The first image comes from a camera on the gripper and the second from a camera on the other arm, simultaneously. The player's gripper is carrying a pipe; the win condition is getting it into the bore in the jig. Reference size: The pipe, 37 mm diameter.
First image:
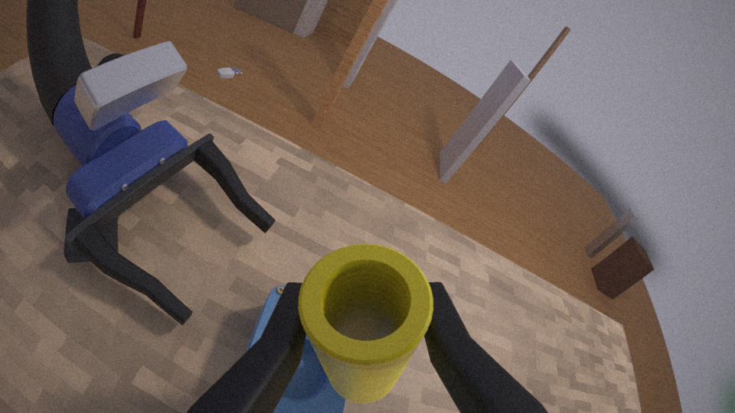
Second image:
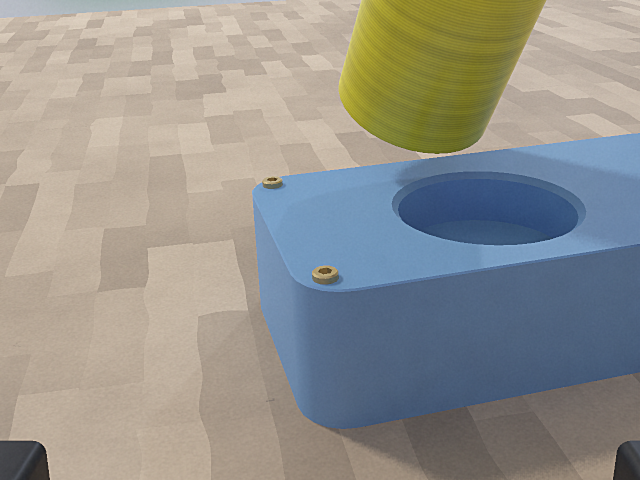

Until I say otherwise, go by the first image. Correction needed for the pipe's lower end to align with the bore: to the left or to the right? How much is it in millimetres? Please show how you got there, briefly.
Leading end at [362, 370], bore at [296, 366]
Gap along the axis ≈ 14.4 mm
Pushed straight in, it lands at [351, 376]
Its miss has a component of 56.3 px to the right
Scale that way ≈ 1.71 px/mm
Offset = 56.3 / 1.71 = 32.9 mm
=> Left, 32.9 mm
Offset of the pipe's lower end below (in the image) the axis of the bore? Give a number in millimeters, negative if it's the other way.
+1.1
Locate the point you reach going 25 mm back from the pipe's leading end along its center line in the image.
[363, 360]
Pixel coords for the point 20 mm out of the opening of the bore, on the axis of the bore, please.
[307, 357]
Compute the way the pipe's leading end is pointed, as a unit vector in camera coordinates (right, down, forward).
[0.00, 0.66, 0.75]
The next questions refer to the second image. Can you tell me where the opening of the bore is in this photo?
[486, 204]
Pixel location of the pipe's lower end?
[413, 101]
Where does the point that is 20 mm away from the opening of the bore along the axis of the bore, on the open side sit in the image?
[492, 112]
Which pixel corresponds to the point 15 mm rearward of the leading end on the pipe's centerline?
[432, 49]
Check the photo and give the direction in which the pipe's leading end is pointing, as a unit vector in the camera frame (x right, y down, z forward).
[-0.20, 0.66, 0.72]
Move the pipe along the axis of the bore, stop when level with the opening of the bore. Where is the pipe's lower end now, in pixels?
[412, 158]
